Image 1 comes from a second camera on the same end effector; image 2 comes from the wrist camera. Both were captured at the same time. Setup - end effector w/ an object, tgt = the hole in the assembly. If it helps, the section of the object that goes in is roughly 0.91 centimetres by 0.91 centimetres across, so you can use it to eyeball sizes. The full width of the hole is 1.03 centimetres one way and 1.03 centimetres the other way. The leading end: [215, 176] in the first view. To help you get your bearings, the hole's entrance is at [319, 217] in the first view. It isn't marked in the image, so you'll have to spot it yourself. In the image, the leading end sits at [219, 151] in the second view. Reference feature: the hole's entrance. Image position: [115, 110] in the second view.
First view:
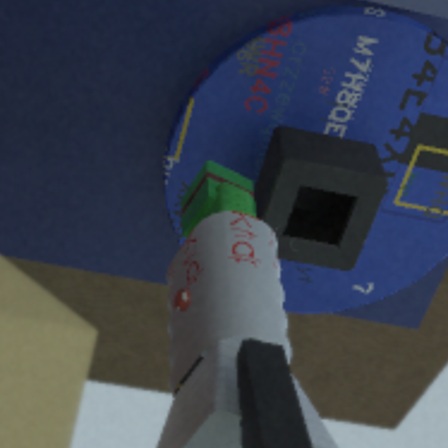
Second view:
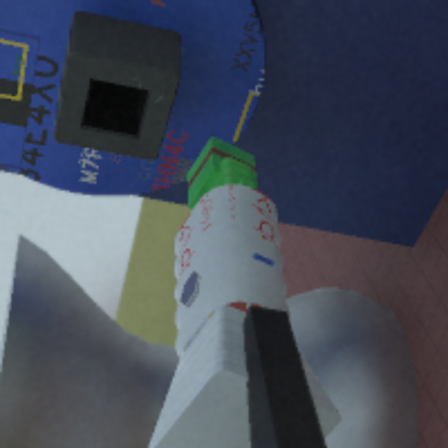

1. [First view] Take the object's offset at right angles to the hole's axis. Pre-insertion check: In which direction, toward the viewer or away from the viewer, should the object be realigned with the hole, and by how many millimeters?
Away from the viewer, 13.4 mm

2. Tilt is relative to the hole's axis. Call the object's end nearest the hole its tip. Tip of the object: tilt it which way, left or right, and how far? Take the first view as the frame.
2° to the left

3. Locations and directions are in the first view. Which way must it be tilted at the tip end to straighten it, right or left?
left

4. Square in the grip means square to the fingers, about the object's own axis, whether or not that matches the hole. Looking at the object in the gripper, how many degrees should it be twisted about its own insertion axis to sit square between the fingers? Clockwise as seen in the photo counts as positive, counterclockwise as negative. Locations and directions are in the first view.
-15°

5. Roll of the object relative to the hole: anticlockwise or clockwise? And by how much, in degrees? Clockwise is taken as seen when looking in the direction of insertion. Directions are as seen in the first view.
15° clockwise

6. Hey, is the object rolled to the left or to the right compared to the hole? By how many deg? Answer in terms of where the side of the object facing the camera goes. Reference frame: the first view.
15° right

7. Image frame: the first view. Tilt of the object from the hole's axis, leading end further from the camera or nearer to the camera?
nearer

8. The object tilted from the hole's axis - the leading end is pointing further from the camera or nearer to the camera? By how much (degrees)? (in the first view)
5° nearer

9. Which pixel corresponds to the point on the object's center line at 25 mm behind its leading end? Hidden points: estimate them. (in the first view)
[221, 264]

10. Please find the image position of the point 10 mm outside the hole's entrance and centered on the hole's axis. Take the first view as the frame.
[327, 247]

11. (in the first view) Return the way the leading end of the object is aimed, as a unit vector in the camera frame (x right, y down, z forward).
[0.00, -0.75, 0.67]

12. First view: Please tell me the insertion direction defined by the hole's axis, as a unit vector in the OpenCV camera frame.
[-0.02, -0.68, 0.73]

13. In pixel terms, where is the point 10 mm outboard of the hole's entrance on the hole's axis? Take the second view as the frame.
[112, 145]

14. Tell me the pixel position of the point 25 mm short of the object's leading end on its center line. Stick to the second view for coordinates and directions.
[225, 234]

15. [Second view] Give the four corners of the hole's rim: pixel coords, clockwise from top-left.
[92, 81], [148, 92], [136, 137], [82, 127]

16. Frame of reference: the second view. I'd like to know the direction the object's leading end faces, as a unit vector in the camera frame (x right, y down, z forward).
[0.00, -0.75, 0.67]

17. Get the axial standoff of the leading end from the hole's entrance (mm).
0.4

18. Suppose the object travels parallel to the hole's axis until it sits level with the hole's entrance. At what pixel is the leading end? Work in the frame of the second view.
[219, 150]

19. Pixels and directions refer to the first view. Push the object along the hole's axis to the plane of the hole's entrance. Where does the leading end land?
[214, 175]

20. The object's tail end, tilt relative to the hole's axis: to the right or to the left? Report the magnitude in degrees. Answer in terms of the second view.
1° right

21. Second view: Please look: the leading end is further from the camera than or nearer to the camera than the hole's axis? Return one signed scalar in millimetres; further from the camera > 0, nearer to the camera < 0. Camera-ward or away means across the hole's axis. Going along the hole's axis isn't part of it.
8.7

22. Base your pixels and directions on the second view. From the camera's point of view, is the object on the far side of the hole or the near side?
The far side
